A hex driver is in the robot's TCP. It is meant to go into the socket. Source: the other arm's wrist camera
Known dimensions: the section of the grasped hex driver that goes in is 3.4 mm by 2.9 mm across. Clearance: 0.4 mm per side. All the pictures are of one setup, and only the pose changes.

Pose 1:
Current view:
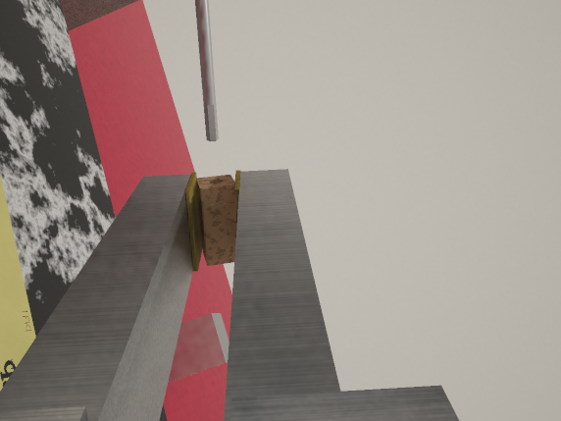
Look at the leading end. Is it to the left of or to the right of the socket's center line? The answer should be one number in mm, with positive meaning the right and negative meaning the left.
0.0
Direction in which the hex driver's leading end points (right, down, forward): [0.03, 0.93, 0.37]

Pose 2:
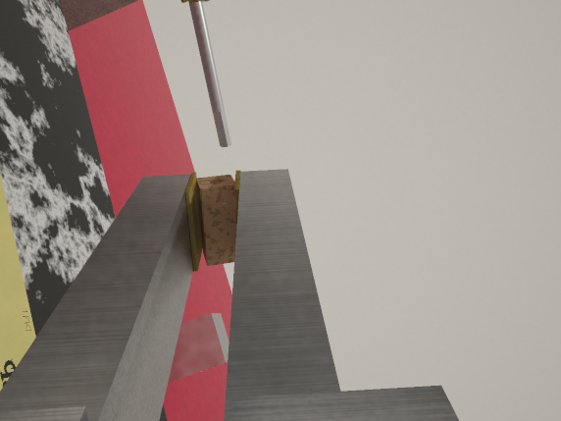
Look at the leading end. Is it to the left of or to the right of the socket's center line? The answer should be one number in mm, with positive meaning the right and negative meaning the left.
3.5
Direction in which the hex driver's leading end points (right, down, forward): [0.17, 0.90, 0.40]

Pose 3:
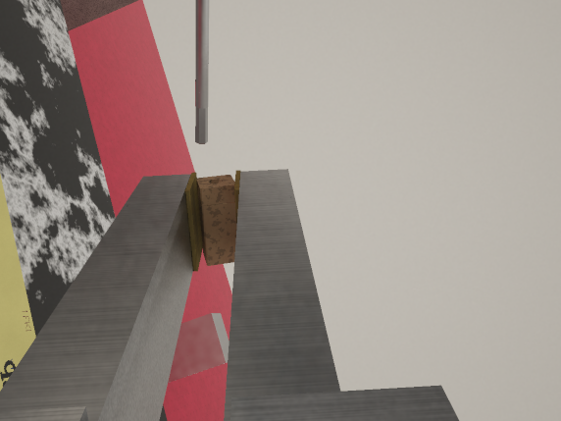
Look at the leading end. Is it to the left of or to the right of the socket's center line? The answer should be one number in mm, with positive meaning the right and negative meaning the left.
-3.1
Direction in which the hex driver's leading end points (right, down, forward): [-0.06, 0.90, 0.42]

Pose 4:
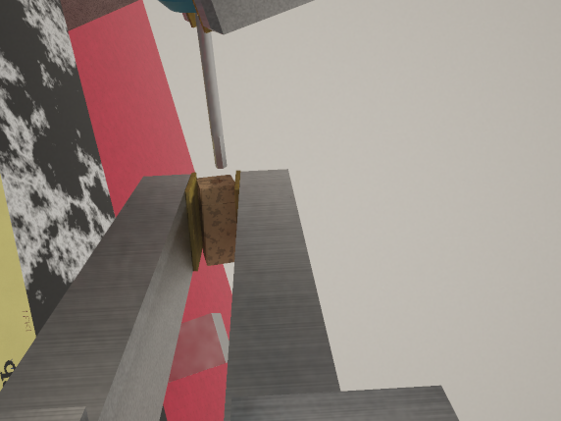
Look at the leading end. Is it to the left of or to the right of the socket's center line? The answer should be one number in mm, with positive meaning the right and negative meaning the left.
1.8
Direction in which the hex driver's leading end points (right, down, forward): [0.06, 0.85, 0.53]

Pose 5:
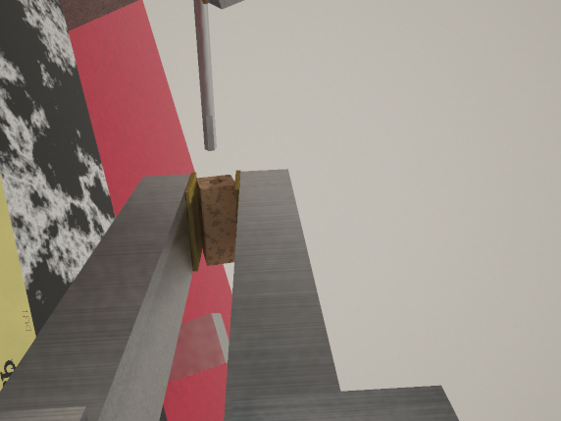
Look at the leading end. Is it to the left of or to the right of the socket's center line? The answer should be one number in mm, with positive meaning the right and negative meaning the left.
-0.7
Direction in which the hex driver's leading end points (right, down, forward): [0.01, 0.89, 0.45]

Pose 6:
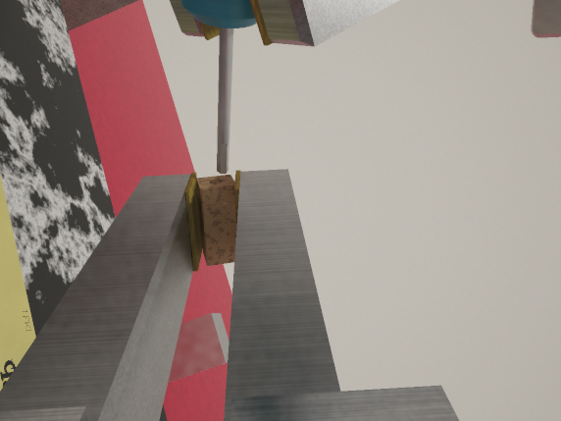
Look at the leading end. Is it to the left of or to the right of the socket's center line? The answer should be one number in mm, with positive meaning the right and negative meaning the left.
2.1
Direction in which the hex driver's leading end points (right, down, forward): [-0.08, 0.79, 0.61]
